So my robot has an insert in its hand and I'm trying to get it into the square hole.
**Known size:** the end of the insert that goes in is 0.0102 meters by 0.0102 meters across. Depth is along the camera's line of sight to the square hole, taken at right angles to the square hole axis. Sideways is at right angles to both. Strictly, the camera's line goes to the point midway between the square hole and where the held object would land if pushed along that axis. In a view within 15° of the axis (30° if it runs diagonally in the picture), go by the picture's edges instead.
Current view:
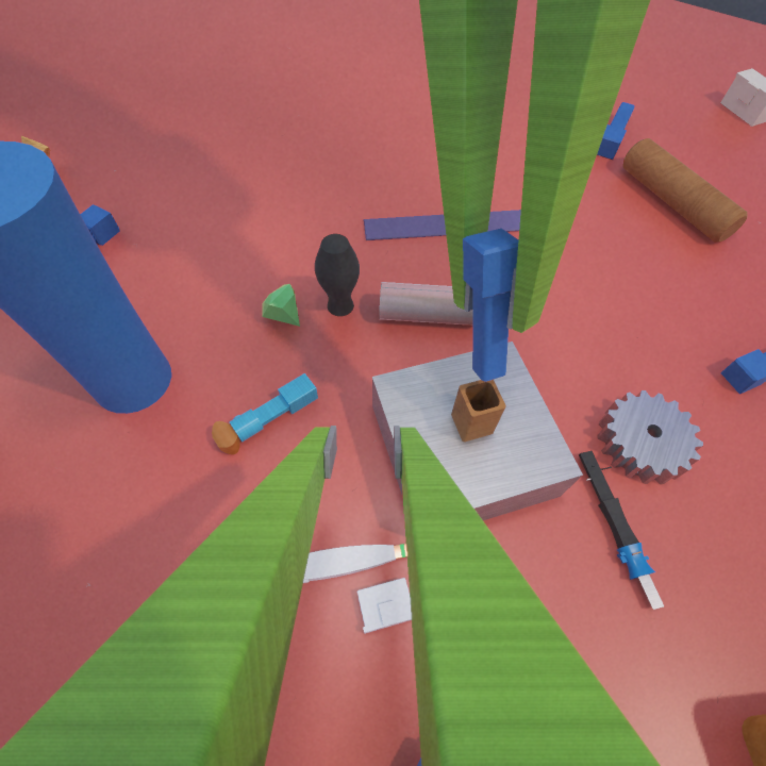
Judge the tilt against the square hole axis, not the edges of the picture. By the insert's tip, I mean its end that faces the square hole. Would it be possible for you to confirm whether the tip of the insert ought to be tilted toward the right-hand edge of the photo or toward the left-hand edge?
It ought to be tilted toward the left-hand edge.

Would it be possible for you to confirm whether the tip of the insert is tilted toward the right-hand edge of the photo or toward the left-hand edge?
It is tilted toward the right-hand edge.

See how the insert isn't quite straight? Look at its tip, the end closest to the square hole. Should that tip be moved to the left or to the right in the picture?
Left

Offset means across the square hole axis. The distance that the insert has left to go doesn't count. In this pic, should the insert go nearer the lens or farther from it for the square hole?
Nearer

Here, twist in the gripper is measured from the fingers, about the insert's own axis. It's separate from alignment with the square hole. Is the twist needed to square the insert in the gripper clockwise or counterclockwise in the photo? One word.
counterclockwise

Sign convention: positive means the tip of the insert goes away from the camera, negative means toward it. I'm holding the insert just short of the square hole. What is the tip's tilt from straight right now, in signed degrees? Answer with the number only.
-17

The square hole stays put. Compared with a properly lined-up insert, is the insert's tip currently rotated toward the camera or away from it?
The tip is rotated 17° toward the camera.
